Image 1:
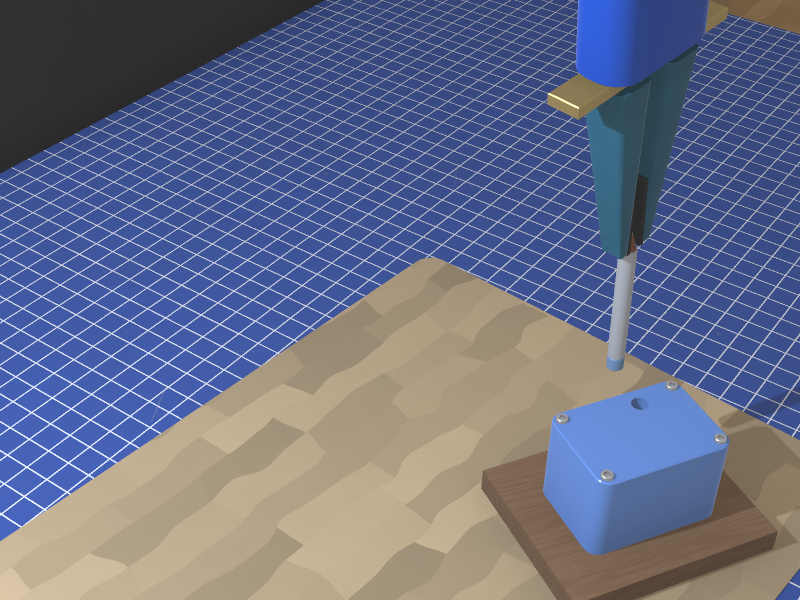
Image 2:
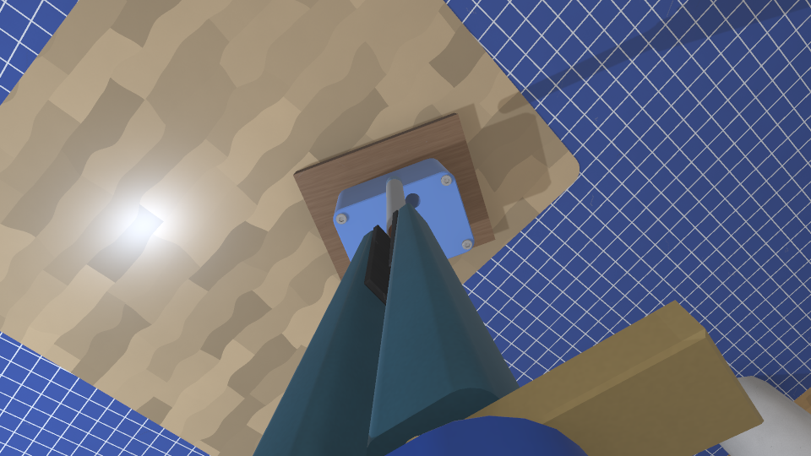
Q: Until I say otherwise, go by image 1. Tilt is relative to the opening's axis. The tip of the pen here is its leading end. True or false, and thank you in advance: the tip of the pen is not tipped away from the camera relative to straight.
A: False

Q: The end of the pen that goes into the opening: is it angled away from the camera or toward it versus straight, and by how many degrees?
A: Away from the camera, 2°

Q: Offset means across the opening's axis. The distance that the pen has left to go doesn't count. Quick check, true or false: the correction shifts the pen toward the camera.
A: True

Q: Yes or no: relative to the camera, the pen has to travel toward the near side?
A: Yes

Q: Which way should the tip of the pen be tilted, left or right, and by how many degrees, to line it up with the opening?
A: Left, 2 degrees

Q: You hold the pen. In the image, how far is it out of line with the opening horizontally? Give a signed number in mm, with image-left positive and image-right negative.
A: +15.6 mm
